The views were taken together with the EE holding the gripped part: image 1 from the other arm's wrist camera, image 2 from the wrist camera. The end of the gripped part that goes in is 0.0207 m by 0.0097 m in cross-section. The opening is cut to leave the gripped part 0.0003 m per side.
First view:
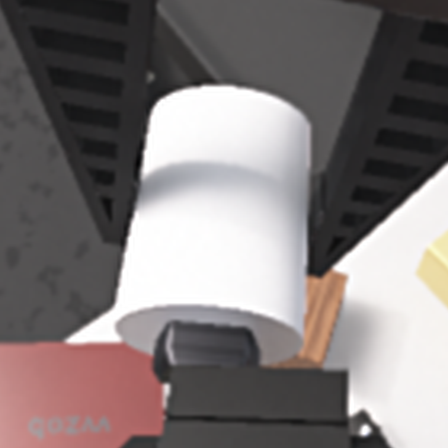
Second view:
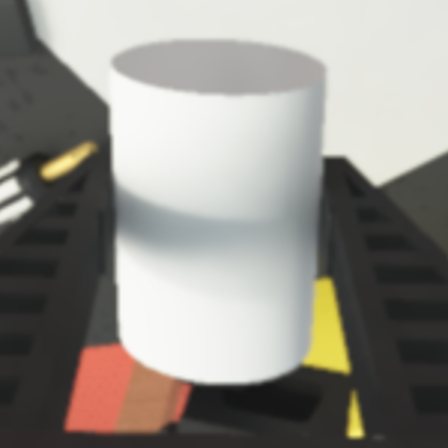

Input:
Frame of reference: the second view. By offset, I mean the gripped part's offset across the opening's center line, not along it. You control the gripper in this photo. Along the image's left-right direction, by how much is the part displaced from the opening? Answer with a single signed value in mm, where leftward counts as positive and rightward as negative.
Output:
+11 mm
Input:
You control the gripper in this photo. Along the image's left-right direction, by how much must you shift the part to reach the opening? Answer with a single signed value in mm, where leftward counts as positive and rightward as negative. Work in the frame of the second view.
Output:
-11 mm
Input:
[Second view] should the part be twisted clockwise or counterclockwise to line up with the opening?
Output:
clockwise
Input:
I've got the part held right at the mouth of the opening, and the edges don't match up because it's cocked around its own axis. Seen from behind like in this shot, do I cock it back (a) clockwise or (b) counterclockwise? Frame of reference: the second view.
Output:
a
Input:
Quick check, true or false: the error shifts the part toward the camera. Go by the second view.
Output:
False
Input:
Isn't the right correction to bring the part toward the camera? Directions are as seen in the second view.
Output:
Yes
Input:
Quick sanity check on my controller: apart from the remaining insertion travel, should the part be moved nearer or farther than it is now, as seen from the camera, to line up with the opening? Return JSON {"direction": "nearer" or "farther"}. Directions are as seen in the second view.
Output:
{"direction": "nearer"}
